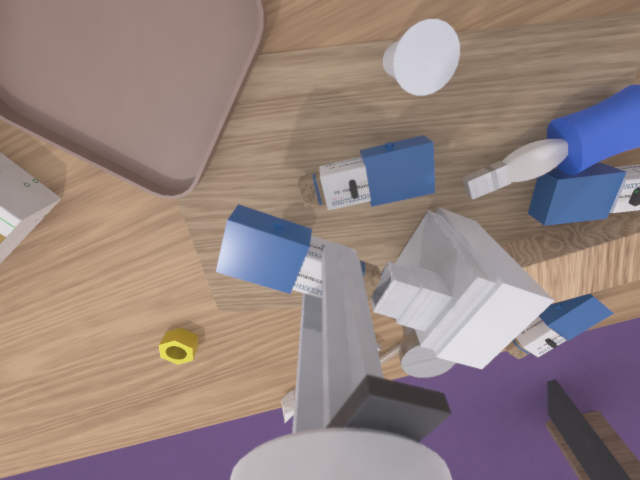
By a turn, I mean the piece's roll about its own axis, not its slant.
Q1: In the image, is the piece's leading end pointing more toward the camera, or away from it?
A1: away
